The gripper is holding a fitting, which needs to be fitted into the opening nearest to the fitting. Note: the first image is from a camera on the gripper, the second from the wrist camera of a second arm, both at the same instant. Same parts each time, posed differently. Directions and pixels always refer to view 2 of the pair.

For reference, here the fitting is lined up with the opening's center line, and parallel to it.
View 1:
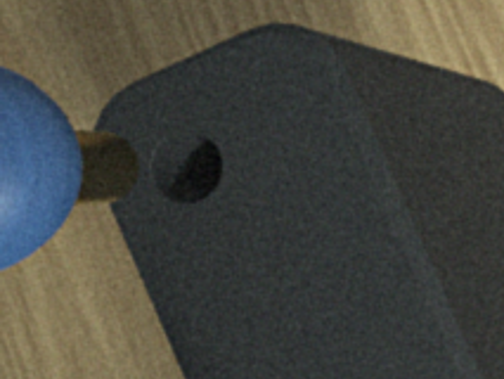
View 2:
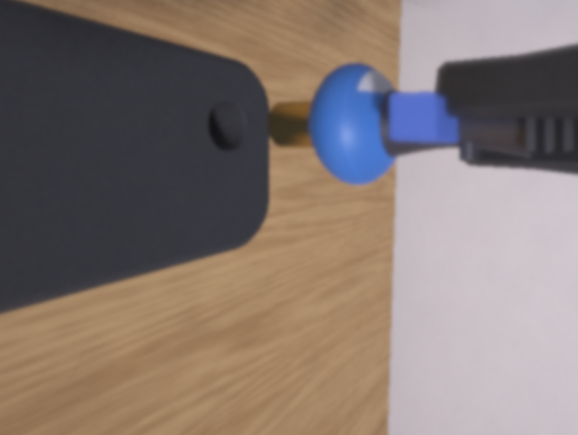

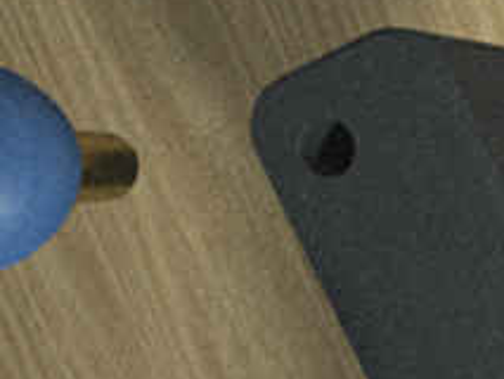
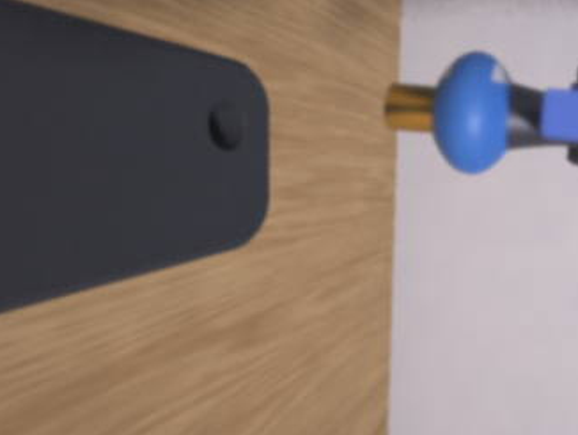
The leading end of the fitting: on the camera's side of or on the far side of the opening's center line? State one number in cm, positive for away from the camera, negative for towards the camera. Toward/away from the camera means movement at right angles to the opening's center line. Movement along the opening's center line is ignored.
0.12
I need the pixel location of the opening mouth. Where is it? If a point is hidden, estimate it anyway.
(228, 125)
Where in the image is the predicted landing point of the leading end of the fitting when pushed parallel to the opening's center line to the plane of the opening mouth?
(232, 108)

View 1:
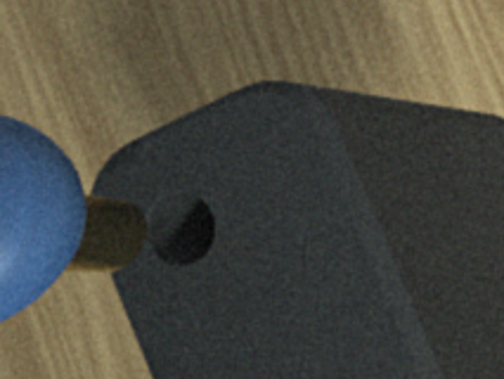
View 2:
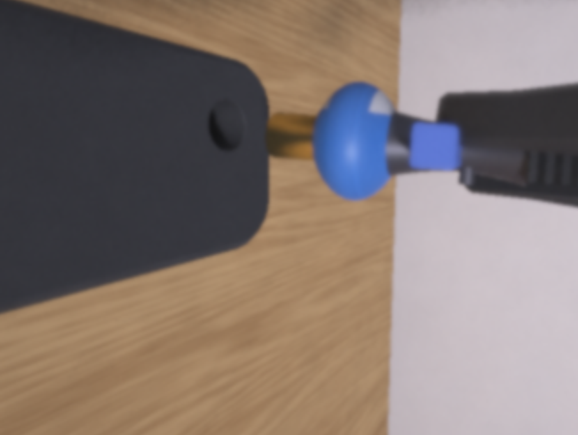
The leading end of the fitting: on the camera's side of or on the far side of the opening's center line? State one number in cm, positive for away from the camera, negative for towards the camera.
-0.06
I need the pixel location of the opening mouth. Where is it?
(228, 125)
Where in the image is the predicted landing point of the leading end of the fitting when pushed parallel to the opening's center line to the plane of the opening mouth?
(225, 135)

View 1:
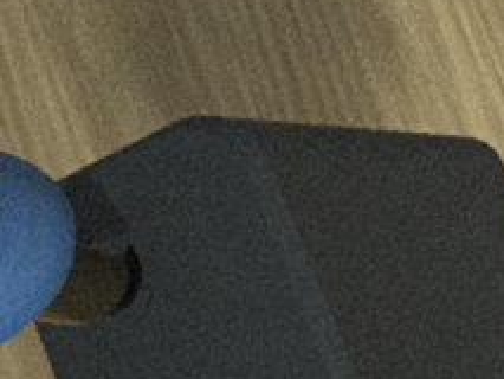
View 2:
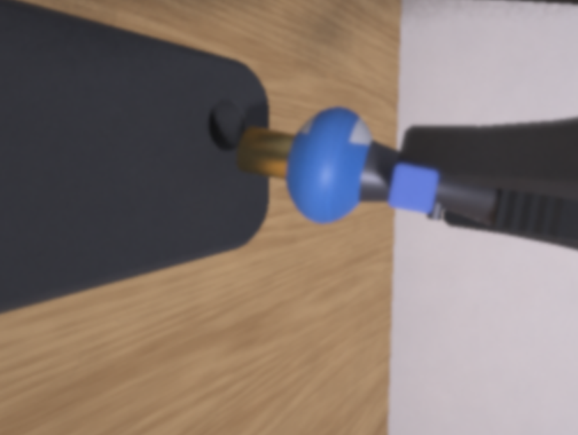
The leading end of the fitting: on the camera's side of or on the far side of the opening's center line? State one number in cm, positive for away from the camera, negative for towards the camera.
-0.22
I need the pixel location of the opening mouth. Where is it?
(228, 125)
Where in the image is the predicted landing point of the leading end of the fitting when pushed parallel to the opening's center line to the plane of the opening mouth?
(218, 148)
